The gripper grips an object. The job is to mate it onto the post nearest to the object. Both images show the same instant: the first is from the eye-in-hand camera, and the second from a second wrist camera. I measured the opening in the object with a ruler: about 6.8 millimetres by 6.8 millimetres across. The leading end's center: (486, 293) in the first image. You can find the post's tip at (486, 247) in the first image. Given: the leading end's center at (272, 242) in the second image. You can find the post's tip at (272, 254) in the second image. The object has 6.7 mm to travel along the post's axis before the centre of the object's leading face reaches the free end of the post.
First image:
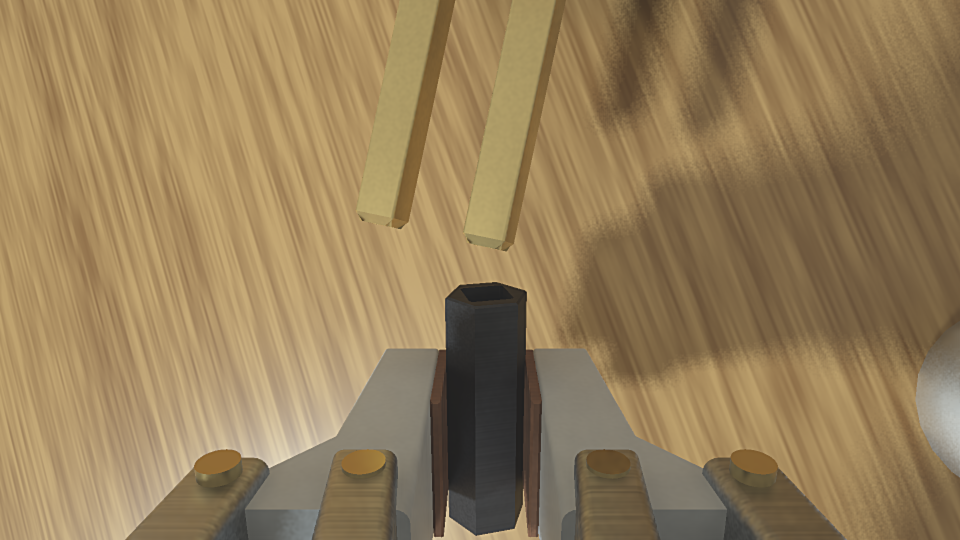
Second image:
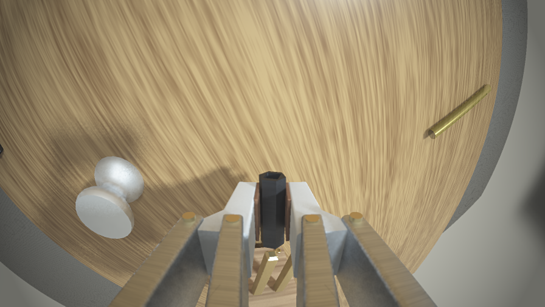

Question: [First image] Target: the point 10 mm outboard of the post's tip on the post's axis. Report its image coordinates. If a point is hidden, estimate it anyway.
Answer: (472, 314)
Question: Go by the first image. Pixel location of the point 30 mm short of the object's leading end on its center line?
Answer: (486, 468)
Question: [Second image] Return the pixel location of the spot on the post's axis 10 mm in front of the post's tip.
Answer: (276, 244)
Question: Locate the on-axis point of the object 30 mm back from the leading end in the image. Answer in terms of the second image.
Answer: (272, 191)
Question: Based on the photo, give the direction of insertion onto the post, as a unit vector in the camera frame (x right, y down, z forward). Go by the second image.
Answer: [-0.21, 0.85, 0.49]
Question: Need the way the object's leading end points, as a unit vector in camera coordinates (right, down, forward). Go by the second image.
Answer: [0.00, 0.96, 0.27]
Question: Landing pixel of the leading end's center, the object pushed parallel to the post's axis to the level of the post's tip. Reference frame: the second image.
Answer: (269, 248)
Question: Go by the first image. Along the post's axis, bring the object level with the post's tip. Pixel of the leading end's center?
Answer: (495, 249)
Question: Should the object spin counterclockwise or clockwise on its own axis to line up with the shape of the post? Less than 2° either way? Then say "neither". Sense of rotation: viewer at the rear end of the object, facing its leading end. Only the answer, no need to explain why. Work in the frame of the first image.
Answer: Counterclockwise
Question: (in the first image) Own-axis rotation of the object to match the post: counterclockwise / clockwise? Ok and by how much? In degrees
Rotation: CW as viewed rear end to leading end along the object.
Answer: Counterclockwise, 31°
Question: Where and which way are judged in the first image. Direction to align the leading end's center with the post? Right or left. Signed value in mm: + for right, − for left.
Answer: -1.4
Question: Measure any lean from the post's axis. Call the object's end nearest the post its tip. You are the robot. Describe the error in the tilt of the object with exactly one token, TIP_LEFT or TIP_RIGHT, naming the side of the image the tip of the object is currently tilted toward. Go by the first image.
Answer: TIP_LEFT
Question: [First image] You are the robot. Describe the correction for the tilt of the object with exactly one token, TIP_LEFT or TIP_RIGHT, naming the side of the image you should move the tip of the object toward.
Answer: TIP_RIGHT
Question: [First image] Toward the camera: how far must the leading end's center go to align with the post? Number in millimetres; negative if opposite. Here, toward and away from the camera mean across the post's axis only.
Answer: 3.4
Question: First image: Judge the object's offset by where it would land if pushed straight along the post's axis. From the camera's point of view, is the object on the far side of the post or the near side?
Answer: The far side
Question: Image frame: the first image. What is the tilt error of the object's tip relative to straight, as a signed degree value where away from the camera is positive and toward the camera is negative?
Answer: -15°
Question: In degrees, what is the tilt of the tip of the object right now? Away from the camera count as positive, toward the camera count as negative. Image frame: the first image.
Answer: -15°
